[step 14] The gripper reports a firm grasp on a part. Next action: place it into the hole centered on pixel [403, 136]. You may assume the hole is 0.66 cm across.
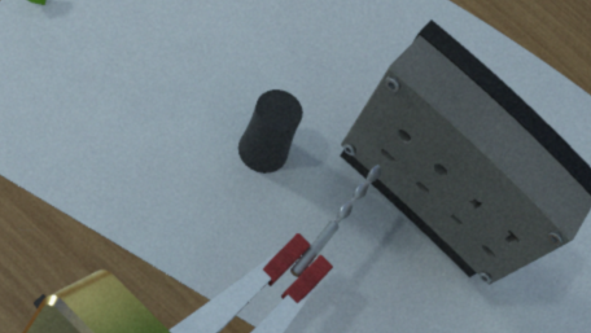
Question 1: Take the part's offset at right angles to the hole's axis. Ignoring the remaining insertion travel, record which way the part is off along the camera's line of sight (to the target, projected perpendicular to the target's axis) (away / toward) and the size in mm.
Away, 27 mm
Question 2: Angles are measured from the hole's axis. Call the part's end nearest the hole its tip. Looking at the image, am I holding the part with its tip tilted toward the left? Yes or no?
Yes
